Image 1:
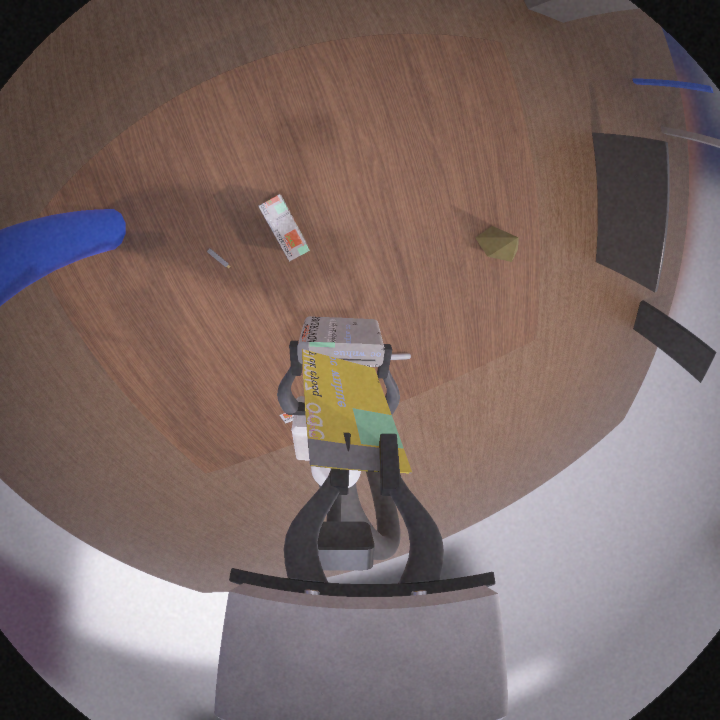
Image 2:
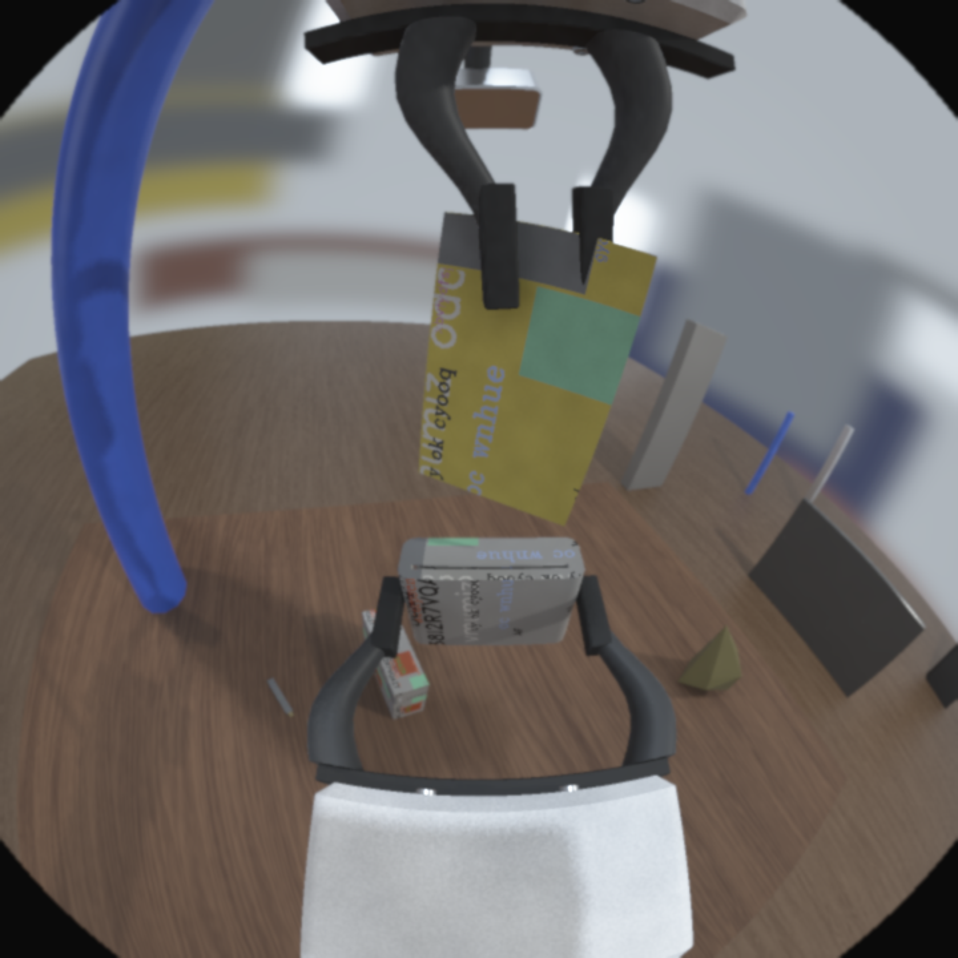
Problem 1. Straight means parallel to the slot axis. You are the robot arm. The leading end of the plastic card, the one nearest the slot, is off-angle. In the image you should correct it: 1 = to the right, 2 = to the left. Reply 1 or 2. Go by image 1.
1

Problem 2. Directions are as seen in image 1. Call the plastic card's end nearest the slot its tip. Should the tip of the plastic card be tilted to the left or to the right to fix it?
The tip should be tilted to the right.

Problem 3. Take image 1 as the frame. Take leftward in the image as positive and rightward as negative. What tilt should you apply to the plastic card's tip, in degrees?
-8°

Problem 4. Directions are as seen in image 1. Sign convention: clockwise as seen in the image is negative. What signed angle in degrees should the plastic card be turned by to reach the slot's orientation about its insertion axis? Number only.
21

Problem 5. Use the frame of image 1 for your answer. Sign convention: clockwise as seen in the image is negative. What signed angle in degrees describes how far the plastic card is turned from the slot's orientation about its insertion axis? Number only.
-21

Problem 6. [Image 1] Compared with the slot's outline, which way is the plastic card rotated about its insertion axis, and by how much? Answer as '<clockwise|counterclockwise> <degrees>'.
clockwise 21

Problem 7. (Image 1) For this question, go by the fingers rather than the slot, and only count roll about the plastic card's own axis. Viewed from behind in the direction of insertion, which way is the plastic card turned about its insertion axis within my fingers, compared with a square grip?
Clockwise

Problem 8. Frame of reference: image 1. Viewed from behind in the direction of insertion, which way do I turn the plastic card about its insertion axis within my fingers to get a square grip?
Anticlockwise

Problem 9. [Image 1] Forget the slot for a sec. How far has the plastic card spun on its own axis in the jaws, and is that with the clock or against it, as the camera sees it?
24 degrees with the clock

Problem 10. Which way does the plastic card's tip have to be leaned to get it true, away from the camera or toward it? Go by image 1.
Away

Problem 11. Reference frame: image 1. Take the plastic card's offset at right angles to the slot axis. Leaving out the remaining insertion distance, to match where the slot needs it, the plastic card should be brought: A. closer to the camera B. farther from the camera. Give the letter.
B

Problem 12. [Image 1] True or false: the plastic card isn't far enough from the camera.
True

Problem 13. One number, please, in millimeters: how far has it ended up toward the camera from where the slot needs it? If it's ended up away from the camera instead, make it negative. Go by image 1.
+13 mm
